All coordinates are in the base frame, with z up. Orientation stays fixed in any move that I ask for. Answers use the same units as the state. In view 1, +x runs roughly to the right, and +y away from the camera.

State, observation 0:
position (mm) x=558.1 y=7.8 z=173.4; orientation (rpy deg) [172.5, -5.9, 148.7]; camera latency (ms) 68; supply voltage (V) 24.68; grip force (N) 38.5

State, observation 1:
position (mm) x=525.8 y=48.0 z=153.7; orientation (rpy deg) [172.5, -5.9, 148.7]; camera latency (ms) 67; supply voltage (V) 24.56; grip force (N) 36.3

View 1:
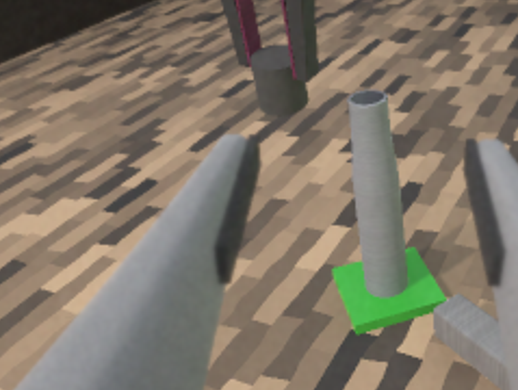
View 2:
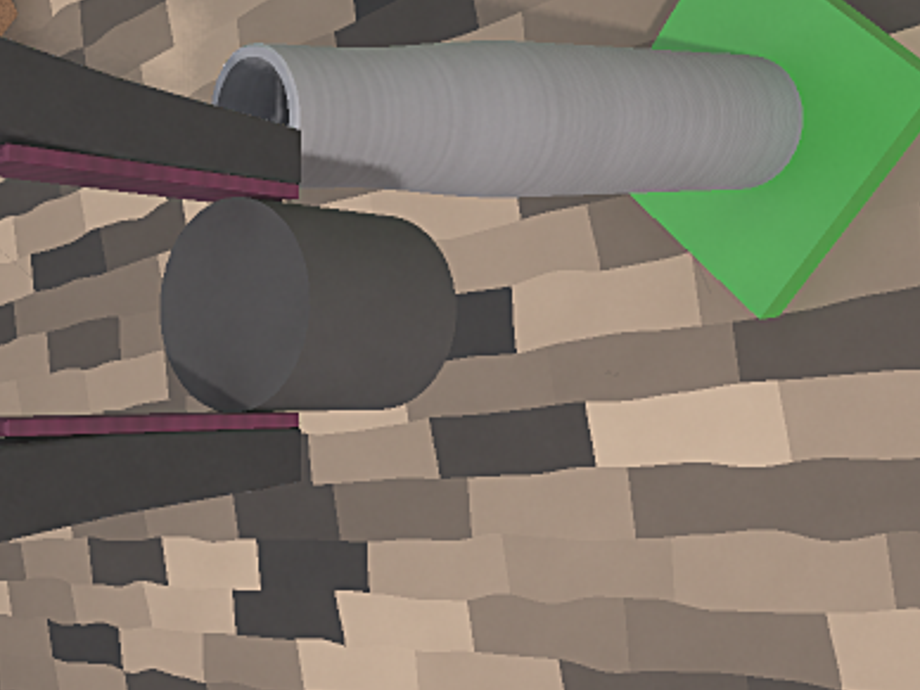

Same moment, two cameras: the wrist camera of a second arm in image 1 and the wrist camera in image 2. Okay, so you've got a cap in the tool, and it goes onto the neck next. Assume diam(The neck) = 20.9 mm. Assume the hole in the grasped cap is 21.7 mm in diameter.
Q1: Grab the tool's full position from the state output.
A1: x=525.8 y=48.0 z=153.7

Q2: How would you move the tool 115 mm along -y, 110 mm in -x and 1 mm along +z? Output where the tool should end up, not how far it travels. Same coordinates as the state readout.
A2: x=415.8 y=-67.0 z=154.7

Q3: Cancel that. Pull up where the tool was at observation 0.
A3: x=558.1 y=7.8 z=173.4
